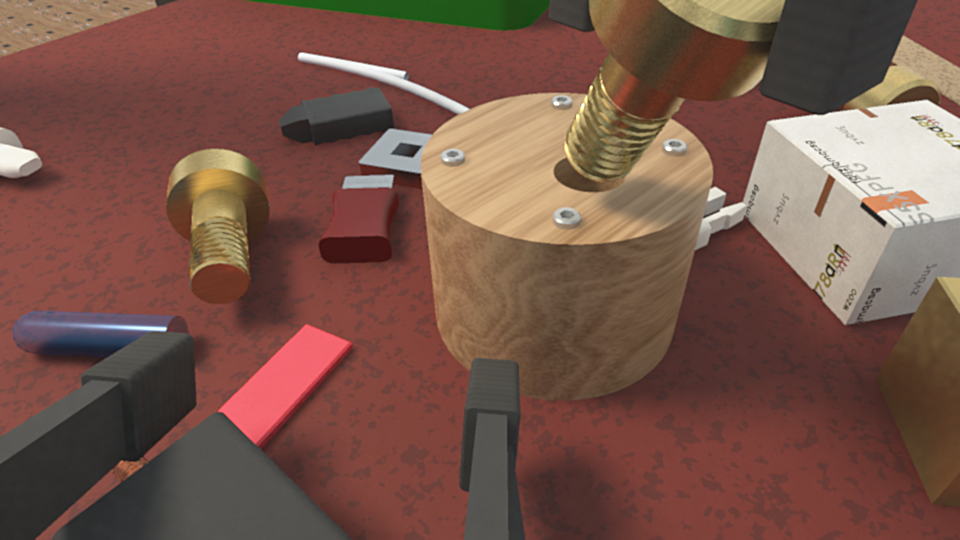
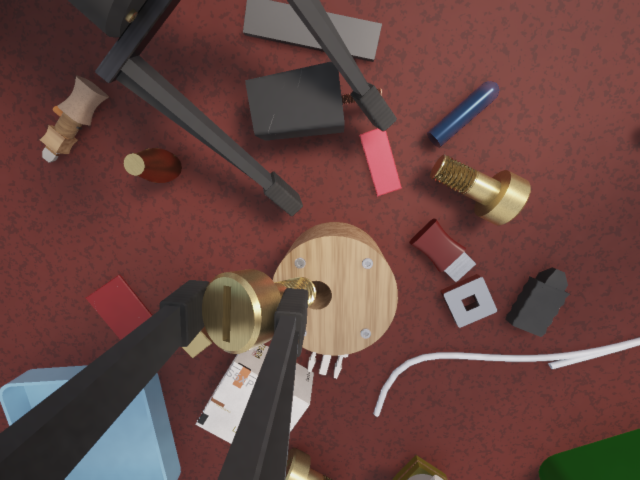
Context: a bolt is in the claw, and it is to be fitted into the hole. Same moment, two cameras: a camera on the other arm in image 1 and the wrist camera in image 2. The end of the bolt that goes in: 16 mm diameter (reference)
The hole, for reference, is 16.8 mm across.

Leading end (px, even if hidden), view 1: (598, 151)
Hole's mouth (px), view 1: (589, 172)
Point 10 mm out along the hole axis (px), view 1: (593, 133)
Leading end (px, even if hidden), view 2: (303, 291)
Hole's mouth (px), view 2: (316, 295)
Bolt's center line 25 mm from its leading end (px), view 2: (272, 300)
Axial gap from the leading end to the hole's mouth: 10.3 mm
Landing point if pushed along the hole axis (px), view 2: (305, 285)
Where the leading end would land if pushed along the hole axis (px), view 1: (594, 192)
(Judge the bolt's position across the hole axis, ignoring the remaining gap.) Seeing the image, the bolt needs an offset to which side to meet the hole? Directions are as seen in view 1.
The left
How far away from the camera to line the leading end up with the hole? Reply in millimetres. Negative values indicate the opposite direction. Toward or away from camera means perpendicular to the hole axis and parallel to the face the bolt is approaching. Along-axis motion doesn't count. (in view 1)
8.2
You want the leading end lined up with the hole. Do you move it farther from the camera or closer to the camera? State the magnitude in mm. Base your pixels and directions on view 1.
8.2 mm farther
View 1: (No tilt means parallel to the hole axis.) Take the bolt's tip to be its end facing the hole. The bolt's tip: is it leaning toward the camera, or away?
away
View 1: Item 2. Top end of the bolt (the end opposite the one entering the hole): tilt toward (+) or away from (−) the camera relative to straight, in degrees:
24°
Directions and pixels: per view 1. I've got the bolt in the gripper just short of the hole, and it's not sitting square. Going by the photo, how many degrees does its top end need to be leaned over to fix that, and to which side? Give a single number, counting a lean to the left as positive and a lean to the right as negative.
16°
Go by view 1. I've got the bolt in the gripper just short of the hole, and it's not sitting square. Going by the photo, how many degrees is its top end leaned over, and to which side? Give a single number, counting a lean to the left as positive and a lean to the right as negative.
-16°
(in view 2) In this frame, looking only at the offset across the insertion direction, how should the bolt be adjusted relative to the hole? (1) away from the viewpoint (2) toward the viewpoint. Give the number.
1
